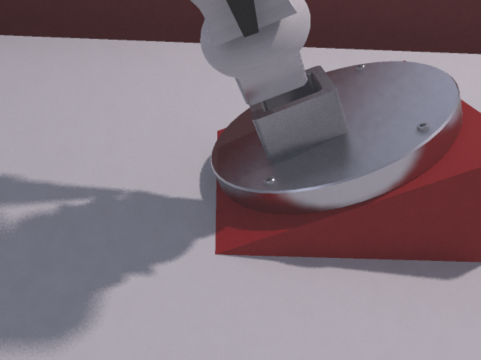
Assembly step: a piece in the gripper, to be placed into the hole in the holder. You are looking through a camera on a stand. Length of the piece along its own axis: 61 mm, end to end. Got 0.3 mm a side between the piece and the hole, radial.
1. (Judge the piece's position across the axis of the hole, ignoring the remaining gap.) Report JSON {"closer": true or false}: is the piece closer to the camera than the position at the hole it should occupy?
{"closer": true}
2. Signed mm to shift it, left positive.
-6 mm
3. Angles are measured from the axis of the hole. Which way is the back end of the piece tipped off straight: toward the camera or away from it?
The back end is tipped toward the camera.
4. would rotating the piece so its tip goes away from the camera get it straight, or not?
no
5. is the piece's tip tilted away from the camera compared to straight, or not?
yes
